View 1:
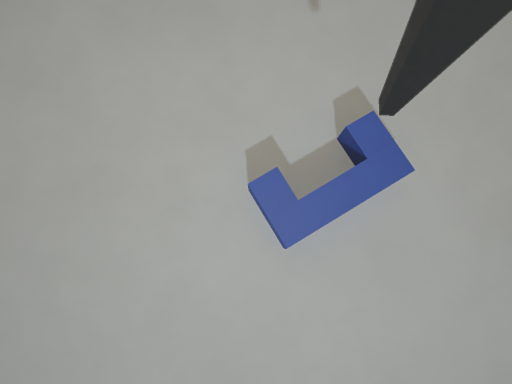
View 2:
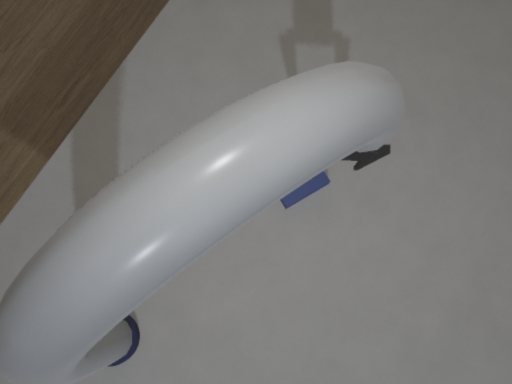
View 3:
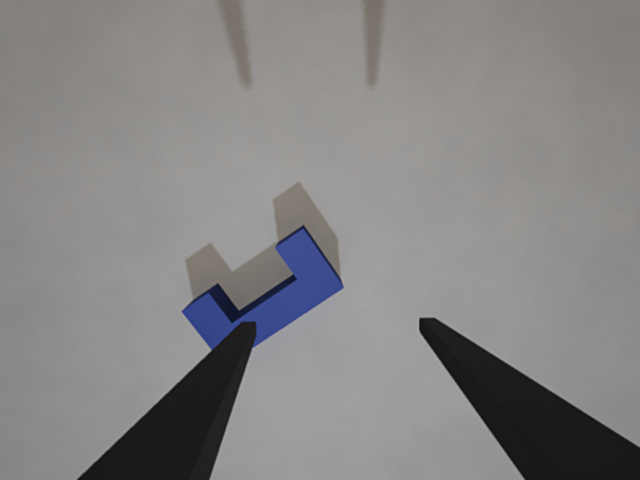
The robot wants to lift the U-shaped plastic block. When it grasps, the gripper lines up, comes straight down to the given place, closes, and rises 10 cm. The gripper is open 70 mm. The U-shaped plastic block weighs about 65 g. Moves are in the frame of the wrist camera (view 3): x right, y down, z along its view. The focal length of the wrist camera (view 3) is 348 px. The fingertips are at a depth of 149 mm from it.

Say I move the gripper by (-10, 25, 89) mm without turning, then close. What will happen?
A finger hits the U-shaped plastic block on the way in.

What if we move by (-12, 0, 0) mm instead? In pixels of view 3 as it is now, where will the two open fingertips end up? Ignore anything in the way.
(228, 327) and (392, 323)

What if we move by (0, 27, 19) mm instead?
(263, 374) and (408, 370)
